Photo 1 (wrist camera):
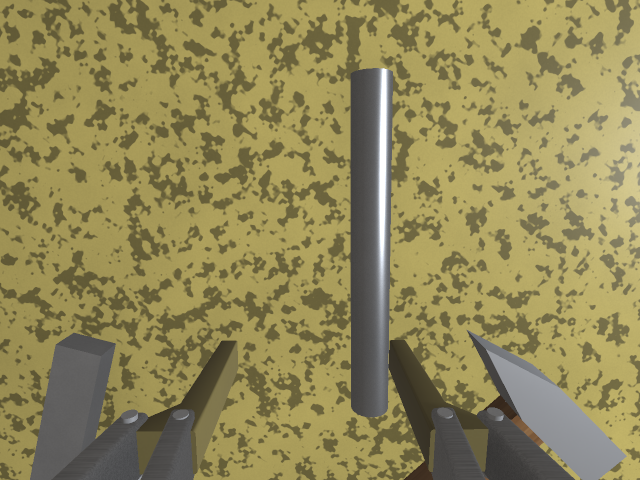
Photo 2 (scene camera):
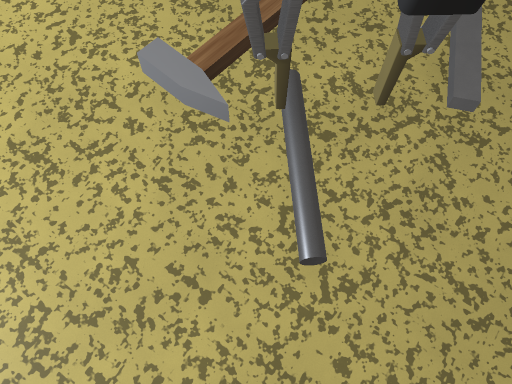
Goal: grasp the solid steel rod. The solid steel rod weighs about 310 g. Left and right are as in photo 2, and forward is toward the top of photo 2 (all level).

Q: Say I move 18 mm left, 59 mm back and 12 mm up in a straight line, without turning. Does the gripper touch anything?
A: No
